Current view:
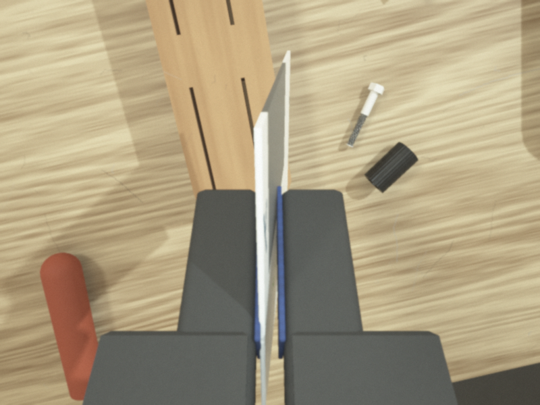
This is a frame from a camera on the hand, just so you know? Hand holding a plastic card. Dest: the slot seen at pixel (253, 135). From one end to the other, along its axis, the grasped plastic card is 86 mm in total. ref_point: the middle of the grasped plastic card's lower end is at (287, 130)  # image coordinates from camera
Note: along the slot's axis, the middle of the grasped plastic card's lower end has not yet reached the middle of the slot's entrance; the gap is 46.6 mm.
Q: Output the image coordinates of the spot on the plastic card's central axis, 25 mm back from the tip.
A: (283, 155)

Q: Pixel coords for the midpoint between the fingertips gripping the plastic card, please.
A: (269, 203)

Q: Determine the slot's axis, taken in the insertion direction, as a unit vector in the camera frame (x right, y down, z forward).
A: [-0.06, -0.28, 0.96]

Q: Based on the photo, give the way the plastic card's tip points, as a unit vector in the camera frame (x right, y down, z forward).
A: [0.09, -0.48, 0.87]

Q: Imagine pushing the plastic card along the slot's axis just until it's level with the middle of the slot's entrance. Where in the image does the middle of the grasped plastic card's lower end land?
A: (277, 122)

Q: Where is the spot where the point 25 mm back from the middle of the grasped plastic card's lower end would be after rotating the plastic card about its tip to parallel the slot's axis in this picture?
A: (296, 137)

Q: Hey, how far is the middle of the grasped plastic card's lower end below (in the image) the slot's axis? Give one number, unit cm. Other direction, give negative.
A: -0.7

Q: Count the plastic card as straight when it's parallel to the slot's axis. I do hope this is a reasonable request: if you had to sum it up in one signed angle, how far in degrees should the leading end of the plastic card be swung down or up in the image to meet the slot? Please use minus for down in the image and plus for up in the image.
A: -12°

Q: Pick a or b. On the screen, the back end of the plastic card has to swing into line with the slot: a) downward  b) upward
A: b

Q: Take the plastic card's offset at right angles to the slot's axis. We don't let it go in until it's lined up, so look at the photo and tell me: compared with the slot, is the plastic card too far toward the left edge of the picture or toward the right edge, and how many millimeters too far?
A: Toward the right edge, 12 mm

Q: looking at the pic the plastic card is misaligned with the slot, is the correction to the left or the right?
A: to the left

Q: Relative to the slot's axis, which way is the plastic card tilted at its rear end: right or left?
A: left

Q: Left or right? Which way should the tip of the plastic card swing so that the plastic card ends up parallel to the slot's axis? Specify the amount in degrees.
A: 8 degrees left

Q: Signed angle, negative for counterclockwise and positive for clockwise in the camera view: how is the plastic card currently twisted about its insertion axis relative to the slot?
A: 10°
